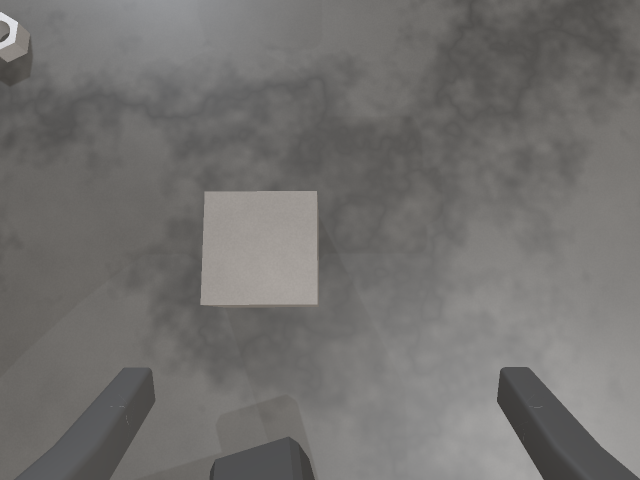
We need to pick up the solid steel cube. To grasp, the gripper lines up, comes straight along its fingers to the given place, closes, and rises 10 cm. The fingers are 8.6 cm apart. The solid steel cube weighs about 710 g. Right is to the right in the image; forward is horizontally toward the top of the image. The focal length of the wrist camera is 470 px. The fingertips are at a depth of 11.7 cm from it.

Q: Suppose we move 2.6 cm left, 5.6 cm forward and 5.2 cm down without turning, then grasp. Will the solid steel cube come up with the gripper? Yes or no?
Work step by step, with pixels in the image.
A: Open fingertips: (143, 212) and (370, 211)
Their height above the table: 5.3 cm
Way in: clear.
Between the pads: nothing. They close 0.7 cm short of it.
Answer: No

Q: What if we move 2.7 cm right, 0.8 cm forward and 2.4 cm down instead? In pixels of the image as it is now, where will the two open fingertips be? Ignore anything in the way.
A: (272, 348) and (558, 347)

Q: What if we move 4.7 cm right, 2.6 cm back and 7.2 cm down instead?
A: (336, 429) and (556, 429)

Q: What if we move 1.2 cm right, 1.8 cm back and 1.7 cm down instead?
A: (213, 442) and (522, 443)

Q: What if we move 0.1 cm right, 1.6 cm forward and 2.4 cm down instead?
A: (187, 319) and (469, 318)

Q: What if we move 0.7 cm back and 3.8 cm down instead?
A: (194, 390) and (457, 390)

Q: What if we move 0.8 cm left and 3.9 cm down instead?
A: (170, 369) and (430, 369)
